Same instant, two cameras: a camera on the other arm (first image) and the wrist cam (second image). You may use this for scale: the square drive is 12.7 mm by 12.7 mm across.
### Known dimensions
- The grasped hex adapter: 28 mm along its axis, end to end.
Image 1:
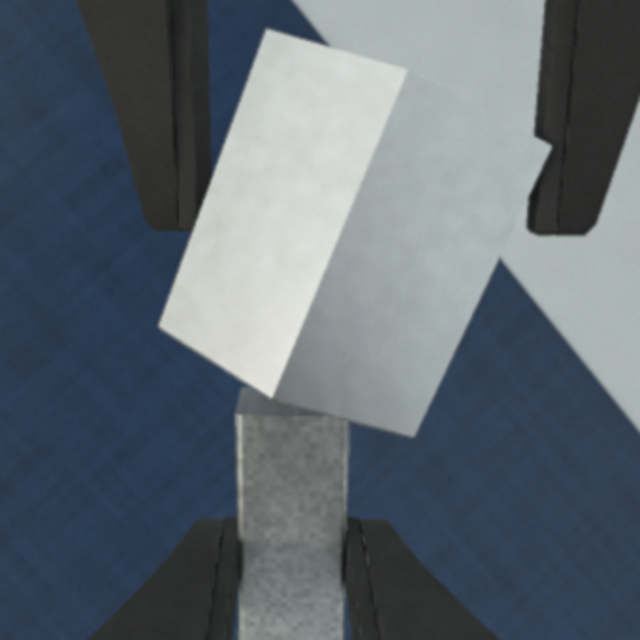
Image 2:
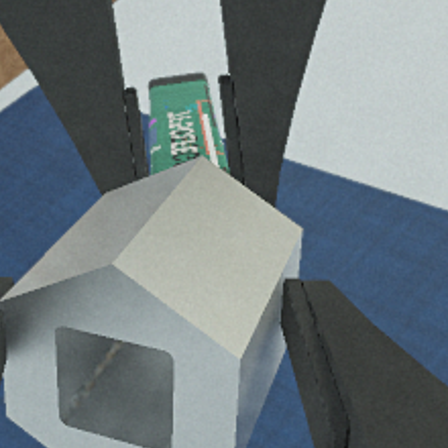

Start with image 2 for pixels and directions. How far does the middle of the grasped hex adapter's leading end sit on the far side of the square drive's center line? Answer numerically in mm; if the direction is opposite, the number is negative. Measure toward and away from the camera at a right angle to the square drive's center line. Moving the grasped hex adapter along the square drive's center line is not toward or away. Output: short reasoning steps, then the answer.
Image 2: leading end at (199, 260), square drive at (206, 300)
Image 1: leading end at (295, 369), square drive at (292, 400)
Let g be the gap along the axis, d the offset away from image 2's camera, and s the offset to the right in image 2
s ≈ -0.2 mm
In image 2 it looks -5.3 mm out along the axis: 0.51 g + 0.86 d = -5.3
In image 1 it looks 3.2 mm out along the axis: 0.96 g + 0.26 d = 3.2
Solving: g = 6.0 mm, d = -9.7 mm
Final answer: -9.7
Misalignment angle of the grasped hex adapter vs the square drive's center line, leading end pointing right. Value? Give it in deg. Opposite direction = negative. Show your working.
Leading end at (199, 260)
20 mm back along its center line: (143, 346)
If it were straight, that would be at (210, 346)
The difference has a component of 67.3 px left
At about 9.03 px/mm, that's 67.3 / 9.03 = 7.5 mm
Its rear end leans asin(7.5 / 20) = 22° that way, so its leading end points right
Final answer: 22
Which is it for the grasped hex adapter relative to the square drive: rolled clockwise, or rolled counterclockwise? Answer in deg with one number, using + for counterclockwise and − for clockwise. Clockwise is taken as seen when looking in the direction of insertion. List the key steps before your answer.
Across its leading end, its midline runs from (107, 242) to (298, 280)
Matched to the square drive, that would run from (109, 255) to (298, 266)
So it's rolled about 9° clockwise
Final answer: -9
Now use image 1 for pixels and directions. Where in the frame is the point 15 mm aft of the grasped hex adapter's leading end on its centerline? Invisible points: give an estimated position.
(352, 232)
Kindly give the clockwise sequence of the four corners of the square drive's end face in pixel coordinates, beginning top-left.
(241, 386), (342, 387), (350, 415), (235, 415)
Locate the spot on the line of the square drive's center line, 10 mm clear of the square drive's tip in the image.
(292, 315)
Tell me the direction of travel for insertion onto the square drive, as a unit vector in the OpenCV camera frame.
[0.00, 0.96, 0.27]
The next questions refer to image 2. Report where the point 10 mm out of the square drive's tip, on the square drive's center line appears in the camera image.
(211, 340)
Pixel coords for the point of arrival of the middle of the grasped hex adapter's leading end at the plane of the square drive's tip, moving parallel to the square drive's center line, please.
(196, 240)
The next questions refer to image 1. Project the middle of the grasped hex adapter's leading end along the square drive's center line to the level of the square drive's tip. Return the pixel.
(294, 424)
